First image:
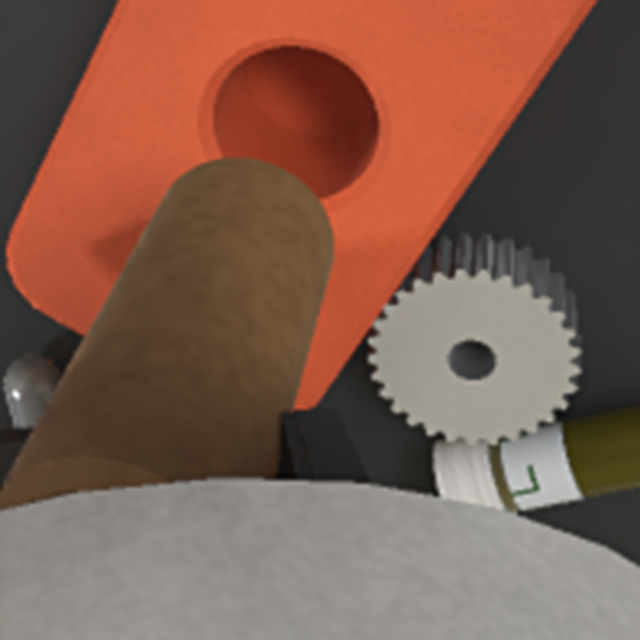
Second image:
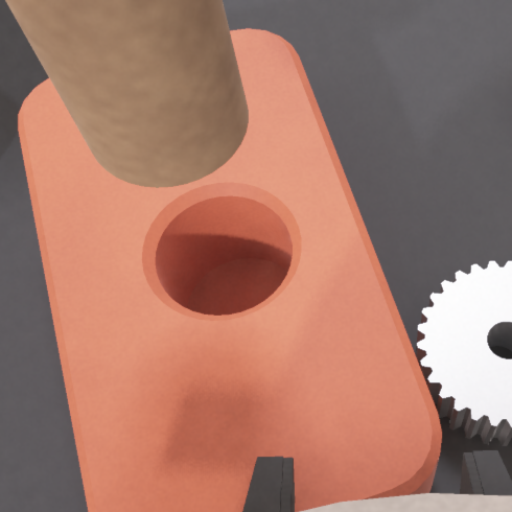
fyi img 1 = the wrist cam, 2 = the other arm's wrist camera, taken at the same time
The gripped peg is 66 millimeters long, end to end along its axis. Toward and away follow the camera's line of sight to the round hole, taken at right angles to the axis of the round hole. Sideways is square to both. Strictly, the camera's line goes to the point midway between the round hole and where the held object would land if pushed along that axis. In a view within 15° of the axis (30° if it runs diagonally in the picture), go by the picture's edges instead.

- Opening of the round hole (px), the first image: [292, 130]
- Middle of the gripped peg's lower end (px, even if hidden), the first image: [246, 233]
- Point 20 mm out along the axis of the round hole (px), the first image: [270, 185]
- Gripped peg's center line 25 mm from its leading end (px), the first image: [205, 334]
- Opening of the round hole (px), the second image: [222, 248]
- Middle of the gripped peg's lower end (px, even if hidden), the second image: [171, 128]
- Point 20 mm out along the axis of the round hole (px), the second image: [200, 190]
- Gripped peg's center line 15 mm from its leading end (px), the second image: [143, 58]
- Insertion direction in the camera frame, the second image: [-0.01, 0.42, 0.91]
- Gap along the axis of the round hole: 36 mm
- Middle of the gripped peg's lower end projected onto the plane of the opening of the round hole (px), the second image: [217, 246]
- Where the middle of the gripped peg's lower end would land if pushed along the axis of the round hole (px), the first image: [290, 125]

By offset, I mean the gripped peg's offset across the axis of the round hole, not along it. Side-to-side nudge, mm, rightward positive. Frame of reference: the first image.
1 mm

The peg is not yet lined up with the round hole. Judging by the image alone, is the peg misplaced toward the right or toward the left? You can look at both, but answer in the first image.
Toward the left

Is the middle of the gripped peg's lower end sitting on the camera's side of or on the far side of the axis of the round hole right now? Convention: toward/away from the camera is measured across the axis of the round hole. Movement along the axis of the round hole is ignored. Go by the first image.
Camera's side

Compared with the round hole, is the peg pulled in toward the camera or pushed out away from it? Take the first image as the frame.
Pulled in

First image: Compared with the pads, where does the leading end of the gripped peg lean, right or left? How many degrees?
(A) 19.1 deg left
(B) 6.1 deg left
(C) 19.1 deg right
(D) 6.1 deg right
C

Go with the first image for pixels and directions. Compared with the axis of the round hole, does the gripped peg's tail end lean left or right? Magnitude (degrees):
0.0 deg

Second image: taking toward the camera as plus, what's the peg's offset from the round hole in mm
-1 mm
